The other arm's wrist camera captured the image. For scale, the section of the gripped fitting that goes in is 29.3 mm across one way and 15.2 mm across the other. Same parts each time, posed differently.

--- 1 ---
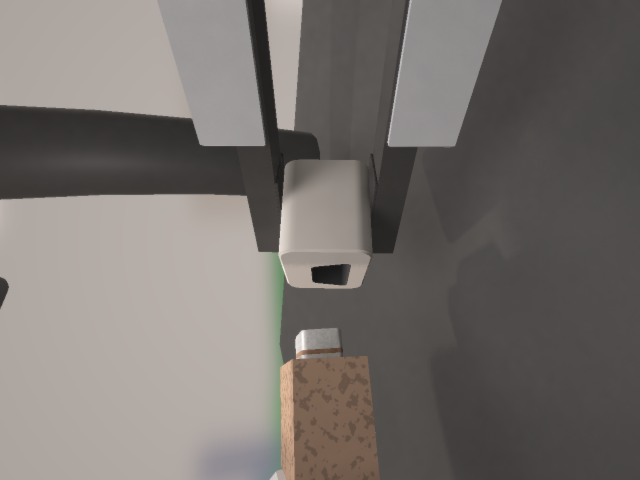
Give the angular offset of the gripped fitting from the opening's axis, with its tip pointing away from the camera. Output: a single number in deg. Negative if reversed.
-1
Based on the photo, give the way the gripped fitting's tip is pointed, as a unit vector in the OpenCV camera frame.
[-0.05, -0.92, 0.39]
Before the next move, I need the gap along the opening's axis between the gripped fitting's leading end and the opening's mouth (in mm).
23.2

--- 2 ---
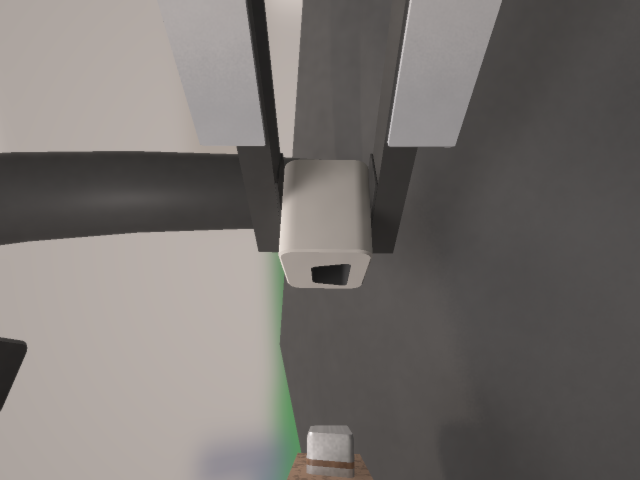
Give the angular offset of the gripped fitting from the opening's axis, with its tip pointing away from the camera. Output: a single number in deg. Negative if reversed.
0
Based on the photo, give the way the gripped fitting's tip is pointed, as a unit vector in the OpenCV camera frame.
[0.02, -0.91, 0.40]
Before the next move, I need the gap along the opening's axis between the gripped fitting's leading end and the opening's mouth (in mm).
57.5

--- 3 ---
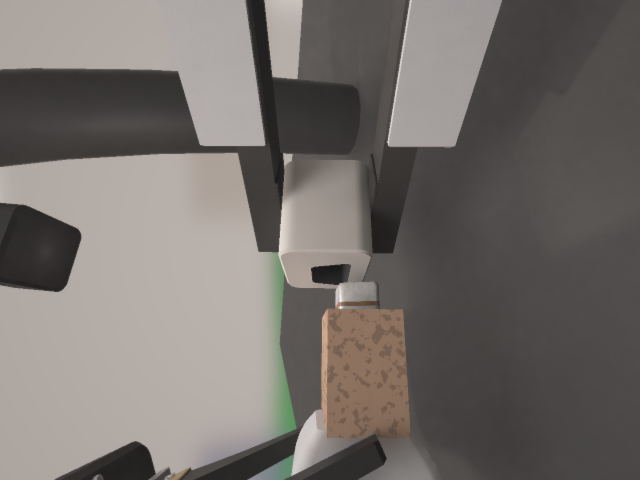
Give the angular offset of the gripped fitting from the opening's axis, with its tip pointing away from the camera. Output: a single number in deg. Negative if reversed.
-7
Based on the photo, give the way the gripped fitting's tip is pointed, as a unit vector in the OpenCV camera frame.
[0.01, -0.96, 0.29]
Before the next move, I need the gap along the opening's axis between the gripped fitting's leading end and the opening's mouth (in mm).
4.8
